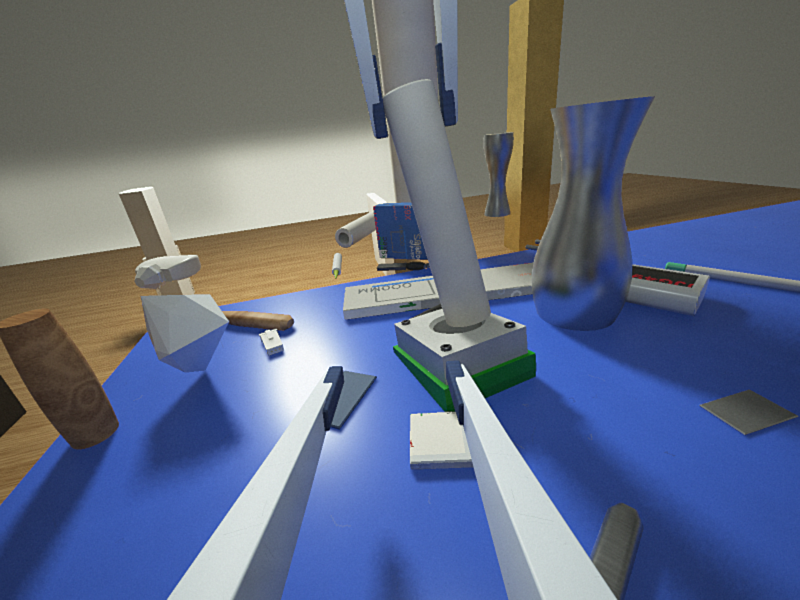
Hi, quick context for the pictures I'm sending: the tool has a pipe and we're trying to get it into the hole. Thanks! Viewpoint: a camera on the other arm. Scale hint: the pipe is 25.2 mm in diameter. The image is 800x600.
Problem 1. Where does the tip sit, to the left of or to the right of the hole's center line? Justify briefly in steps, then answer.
Tip at [468, 316], hole at [456, 322]
Gap along the axis ≈ 1.9 mm
Pushed straight in, it lands at [468, 319]
Its miss has a component of 12.1 px to the right
Scale that way ≈ 1.82 px/mm
Offset = 12.1 / 1.82 = 6.6 mm
=> right
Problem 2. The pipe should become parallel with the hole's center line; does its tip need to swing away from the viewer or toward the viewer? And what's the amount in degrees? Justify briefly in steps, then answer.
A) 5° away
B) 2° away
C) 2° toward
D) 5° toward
If it were straight, the pipe would be seen about 69° from end-on
It's seen about 67° from end-on
Its back end leans 69 - 67 = 2° toward the viewer, so its tip points away from the viewer
=> C
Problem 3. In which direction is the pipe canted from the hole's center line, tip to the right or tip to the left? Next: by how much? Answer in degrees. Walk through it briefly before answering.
Tip at [468, 316]
50 mm back along its center line: [444, 229]
If it were straight, that would be at [457, 226]
The difference has a component of 13.2 px to the left
At about 1.96 px/mm, that's 13.2 / 1.96 = 6.7 mm
Its back end leans asin(6.7 / 50) = 8° that way, so its tip points to the right
=> right, 8°
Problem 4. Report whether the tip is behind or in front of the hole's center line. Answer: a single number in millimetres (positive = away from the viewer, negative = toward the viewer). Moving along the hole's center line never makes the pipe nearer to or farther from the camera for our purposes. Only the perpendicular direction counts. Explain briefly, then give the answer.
Tip at [468, 316], hole at [456, 322]
Gap along the axis ≈ 1.9 mm
Pushed straight in, it lands at [468, 319]
Its miss has a component of 1.4 px away from the viewer
Scale that way ≈ 0.65 px/mm
Offset = 1.4 / 0.65 = 2.2 mm
=> 2.2
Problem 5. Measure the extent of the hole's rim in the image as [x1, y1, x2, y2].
[432, 313, 481, 332]
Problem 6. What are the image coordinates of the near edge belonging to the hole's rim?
[457, 331]
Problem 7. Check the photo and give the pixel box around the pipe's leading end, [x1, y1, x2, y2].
[446, 306, 490, 327]
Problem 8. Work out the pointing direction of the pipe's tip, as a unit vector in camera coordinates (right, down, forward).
[0.30, 0.91, 0.29]
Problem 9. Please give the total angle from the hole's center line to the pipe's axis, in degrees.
8°
